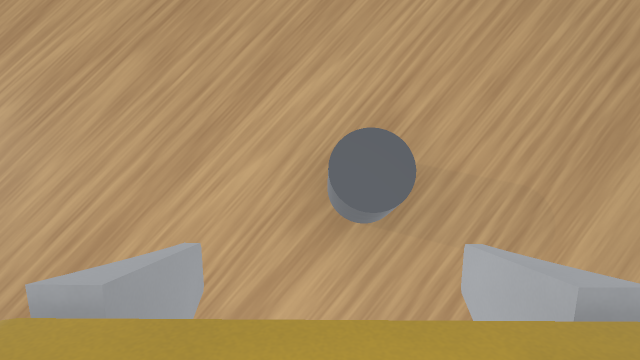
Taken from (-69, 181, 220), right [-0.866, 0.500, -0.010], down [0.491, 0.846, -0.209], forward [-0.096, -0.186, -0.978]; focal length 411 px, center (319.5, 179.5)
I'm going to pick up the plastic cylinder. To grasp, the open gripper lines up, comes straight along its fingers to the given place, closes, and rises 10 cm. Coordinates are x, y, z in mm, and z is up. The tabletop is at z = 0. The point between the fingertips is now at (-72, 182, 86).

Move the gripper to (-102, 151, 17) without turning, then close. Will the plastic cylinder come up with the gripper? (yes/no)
yes

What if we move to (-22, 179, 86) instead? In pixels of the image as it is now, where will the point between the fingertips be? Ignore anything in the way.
(190, 339)

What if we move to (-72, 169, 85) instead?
(312, 231)
